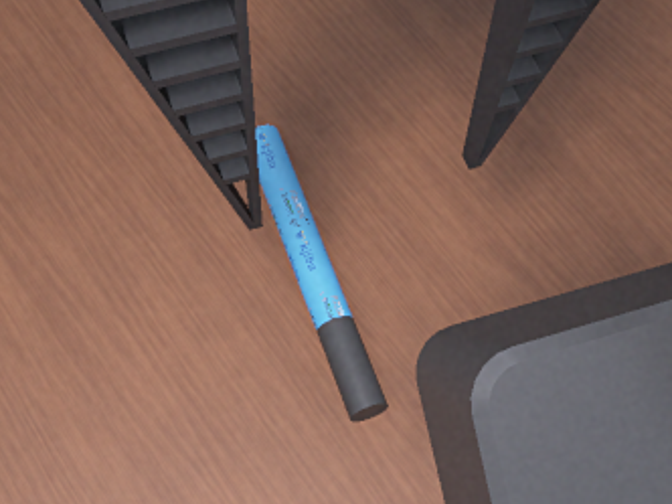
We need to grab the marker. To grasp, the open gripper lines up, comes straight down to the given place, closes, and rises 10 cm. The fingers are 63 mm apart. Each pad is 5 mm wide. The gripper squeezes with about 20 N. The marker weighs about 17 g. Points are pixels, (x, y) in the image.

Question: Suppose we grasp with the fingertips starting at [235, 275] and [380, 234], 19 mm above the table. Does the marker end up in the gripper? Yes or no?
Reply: No
